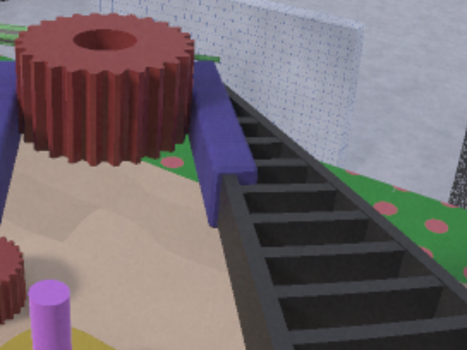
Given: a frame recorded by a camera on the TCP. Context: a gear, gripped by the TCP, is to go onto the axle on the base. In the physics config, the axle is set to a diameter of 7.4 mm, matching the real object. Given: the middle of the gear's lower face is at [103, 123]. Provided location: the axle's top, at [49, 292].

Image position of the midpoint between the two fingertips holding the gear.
[104, 84]
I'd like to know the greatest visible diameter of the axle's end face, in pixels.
41
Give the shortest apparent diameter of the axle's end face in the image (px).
26
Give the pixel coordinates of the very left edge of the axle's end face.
[28, 292]
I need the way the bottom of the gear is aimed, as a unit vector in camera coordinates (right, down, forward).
[-0.01, 0.91, 0.41]
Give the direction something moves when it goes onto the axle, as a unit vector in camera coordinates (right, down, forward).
[0.00, 0.92, 0.40]
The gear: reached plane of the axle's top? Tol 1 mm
No
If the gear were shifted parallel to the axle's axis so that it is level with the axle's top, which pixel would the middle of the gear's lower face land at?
[103, 292]
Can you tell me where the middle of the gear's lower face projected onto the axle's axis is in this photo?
[41, 123]
